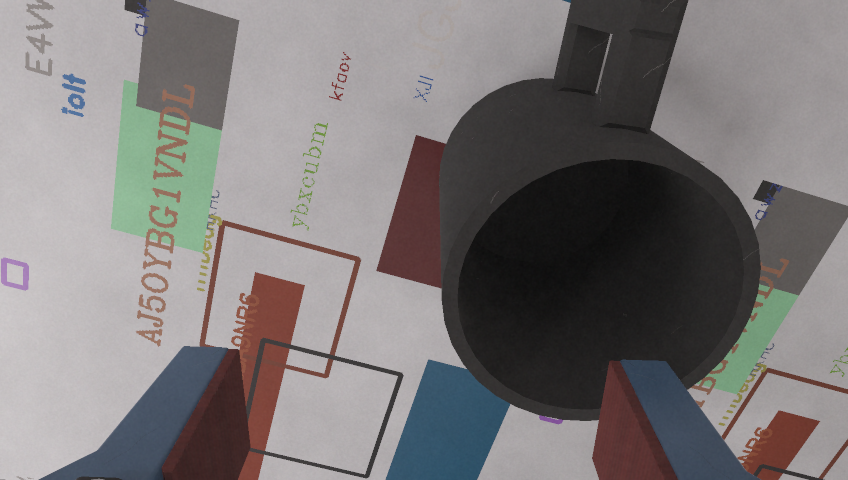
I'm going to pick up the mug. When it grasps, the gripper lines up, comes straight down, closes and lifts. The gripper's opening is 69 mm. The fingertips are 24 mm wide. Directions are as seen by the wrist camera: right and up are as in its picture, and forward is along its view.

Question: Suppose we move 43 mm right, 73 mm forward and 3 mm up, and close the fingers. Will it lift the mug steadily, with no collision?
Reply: No.

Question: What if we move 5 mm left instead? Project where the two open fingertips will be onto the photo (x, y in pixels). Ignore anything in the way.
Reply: (219, 399) and (573, 410)

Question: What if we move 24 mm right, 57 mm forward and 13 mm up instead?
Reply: (386, 303) and (622, 310)
